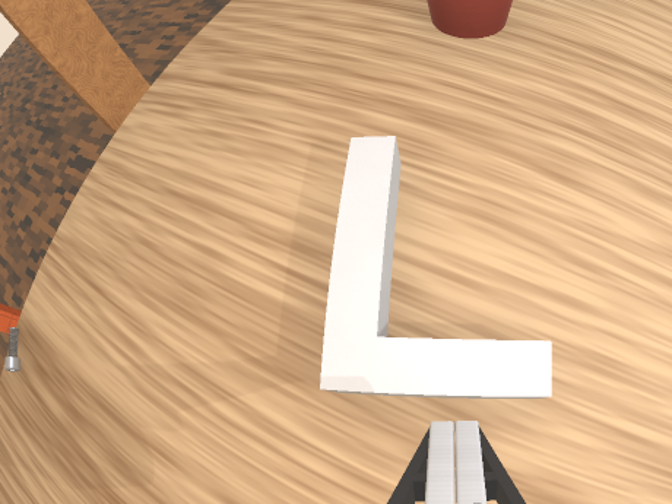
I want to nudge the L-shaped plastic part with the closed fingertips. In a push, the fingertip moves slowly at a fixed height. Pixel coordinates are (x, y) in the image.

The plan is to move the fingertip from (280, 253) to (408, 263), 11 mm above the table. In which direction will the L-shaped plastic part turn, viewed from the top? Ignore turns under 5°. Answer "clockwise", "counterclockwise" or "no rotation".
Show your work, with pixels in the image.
In the image, it goes mostly right.
The center of mass is at (398, 297).
The push's line passes above the center of mass.
Pushing right, above the center of mass, turns it clockwise.
Answer: clockwise
